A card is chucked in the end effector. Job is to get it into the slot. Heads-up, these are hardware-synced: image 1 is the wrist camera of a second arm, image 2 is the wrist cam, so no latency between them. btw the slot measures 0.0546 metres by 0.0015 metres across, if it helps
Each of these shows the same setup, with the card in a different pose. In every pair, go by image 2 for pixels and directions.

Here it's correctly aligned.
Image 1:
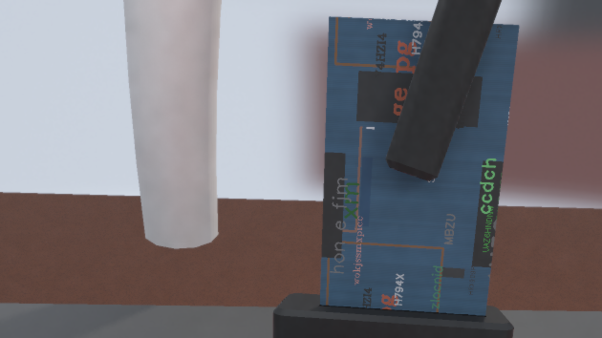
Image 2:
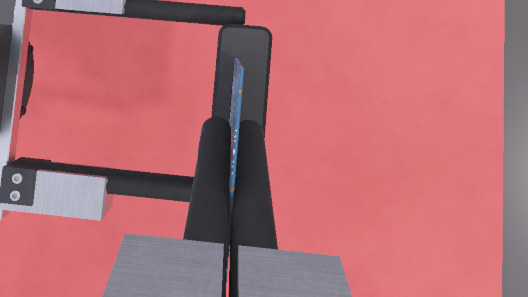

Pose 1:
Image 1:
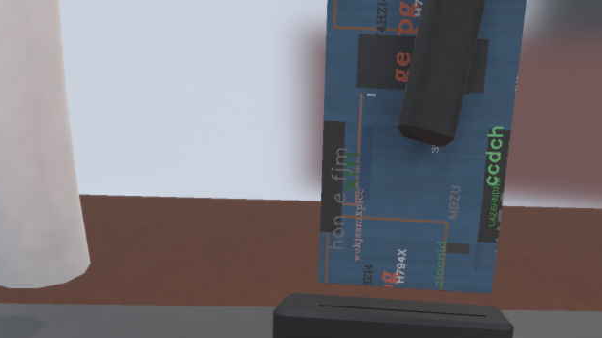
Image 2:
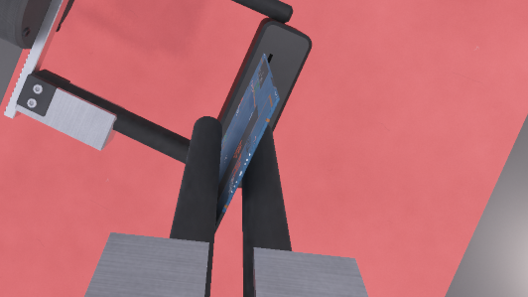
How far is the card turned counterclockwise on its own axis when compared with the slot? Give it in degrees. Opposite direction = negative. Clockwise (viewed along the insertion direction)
-1
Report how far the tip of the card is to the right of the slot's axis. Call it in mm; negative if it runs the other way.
-3.8
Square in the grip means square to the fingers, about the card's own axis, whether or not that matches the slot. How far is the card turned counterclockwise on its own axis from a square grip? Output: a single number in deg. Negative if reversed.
-20
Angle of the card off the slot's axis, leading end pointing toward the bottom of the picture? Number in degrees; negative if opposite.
0
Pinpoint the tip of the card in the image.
(237, 109)

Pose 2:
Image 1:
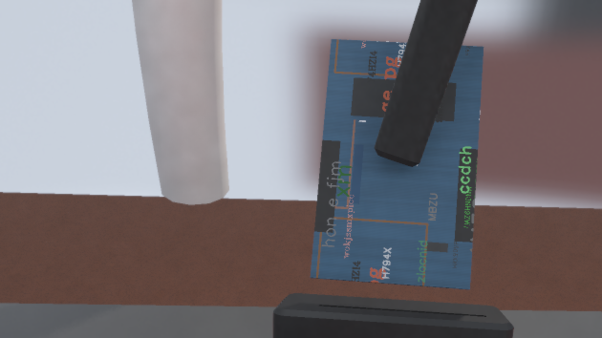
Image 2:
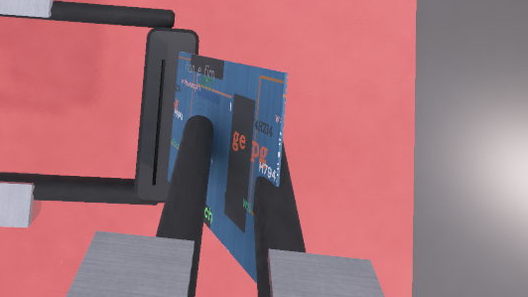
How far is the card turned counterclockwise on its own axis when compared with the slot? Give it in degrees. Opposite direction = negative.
-1
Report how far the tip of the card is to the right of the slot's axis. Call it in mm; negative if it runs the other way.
+6.6
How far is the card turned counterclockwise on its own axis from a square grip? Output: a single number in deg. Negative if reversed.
0
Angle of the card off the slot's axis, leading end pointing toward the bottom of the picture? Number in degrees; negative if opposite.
-2
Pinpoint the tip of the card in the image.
(174, 114)

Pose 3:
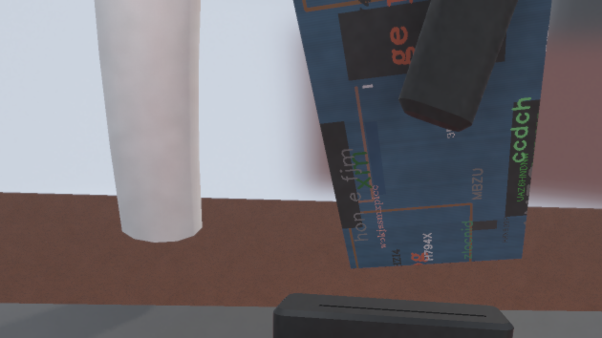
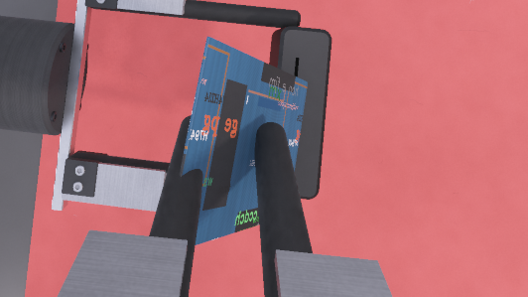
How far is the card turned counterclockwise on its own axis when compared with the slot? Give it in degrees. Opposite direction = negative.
-3
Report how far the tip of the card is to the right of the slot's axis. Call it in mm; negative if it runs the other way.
-0.3
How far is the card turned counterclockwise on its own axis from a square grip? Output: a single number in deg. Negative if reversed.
-7
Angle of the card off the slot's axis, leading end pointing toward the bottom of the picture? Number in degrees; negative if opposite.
+12
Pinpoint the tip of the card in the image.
(297, 146)

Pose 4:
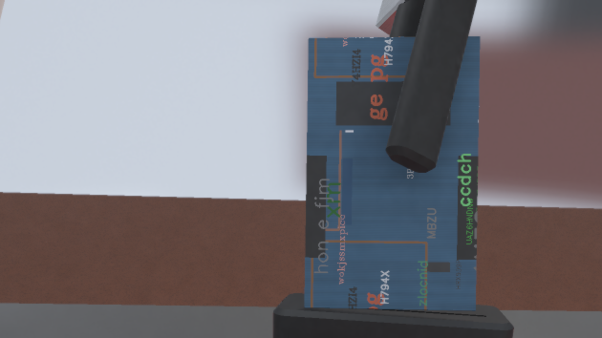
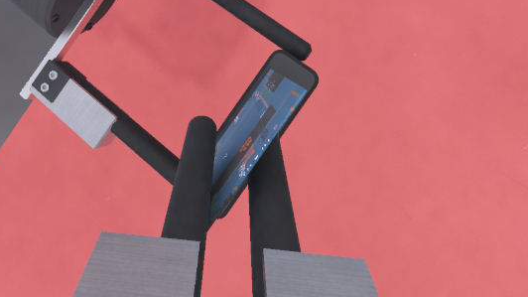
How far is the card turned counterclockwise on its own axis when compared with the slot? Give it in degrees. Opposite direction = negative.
-1
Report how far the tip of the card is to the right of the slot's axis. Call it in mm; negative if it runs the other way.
-1.1
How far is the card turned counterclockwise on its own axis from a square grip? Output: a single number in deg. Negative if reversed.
-31
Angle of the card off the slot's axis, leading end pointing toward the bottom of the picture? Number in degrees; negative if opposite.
-5
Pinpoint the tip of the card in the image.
(234, 120)

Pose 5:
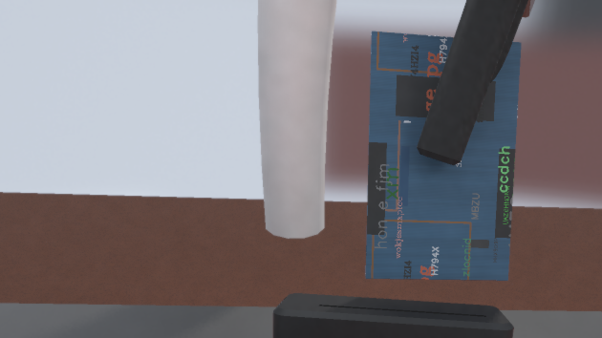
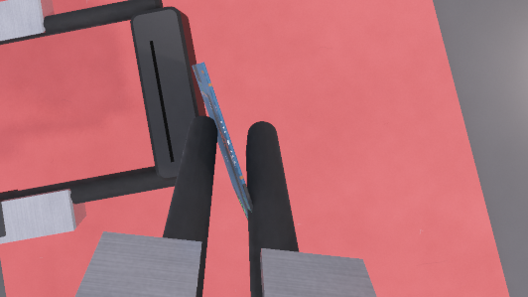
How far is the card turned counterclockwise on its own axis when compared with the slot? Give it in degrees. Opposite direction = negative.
+8
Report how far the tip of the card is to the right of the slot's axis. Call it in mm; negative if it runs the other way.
+23.2
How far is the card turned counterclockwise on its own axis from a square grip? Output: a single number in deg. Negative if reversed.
+24
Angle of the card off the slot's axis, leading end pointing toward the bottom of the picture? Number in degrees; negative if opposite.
+3
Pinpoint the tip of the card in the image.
(212, 124)
